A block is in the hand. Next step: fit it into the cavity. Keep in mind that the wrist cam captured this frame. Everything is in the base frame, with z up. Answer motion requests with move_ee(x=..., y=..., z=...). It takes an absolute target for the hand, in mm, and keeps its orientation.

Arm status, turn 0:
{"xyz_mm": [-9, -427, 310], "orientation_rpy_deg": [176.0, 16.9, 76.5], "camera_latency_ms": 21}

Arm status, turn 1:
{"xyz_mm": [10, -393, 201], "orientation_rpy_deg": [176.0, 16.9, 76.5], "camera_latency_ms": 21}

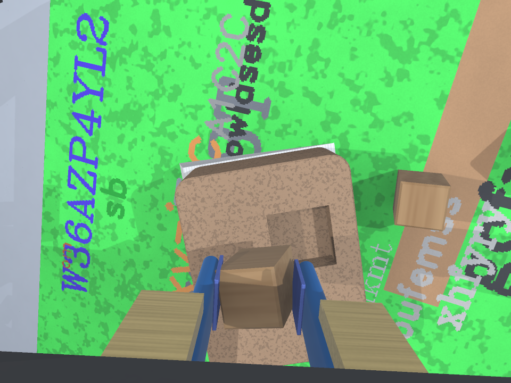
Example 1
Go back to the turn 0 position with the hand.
move_ee(x=-9, y=-427, z=310)
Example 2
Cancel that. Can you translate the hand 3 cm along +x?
move_ee(x=40, y=-393, z=201)
